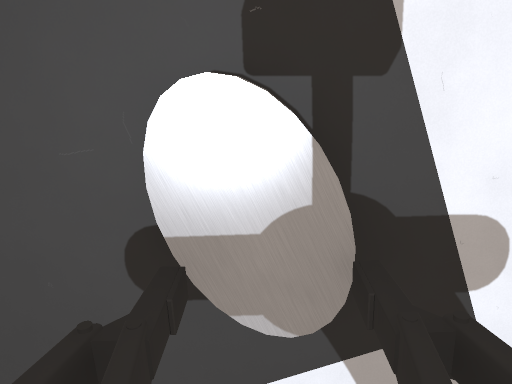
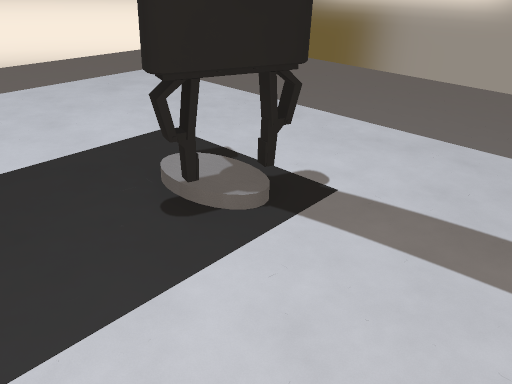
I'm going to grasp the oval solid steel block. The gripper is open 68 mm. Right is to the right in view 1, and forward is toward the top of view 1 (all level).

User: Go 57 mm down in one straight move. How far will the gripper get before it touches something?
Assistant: About 10 mm
